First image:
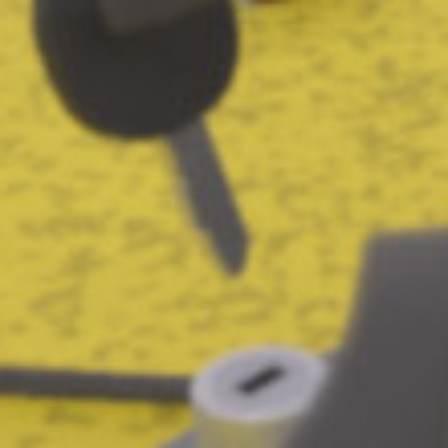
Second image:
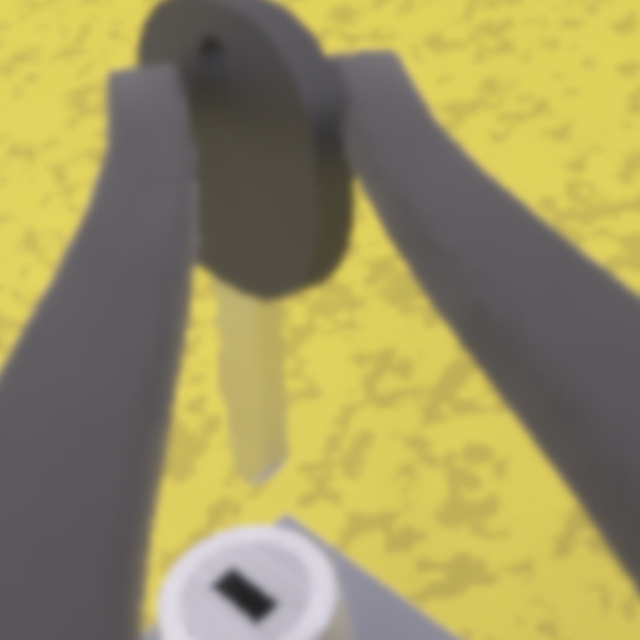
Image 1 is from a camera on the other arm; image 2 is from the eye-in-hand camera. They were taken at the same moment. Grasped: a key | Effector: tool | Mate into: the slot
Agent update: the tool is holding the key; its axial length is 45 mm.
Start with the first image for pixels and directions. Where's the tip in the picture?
(232, 274)
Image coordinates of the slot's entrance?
(261, 380)
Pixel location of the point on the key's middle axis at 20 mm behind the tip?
(174, 123)
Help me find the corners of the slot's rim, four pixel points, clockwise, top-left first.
(231, 388), (273, 364), (290, 372), (248, 396)
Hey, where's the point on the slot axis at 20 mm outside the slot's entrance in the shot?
(244, 237)
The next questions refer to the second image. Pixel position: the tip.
(255, 476)
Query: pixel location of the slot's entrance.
(244, 595)
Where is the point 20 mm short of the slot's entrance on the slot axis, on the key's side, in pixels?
(190, 445)
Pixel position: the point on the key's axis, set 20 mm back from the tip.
(244, 274)
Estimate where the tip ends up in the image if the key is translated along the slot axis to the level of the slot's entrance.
(287, 571)
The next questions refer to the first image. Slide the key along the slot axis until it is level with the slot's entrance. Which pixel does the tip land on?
(243, 365)
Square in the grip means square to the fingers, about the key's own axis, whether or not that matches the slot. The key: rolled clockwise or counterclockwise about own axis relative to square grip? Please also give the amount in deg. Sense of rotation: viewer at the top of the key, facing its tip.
32° counterclockwise
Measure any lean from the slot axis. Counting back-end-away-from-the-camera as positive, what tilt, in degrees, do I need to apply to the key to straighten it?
-11 degrees
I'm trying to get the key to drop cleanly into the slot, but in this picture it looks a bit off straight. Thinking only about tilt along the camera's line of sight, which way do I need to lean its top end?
Toward the camera
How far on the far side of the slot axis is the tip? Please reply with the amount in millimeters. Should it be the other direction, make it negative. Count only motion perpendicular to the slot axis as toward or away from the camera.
4.2
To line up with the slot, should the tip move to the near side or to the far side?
Near side
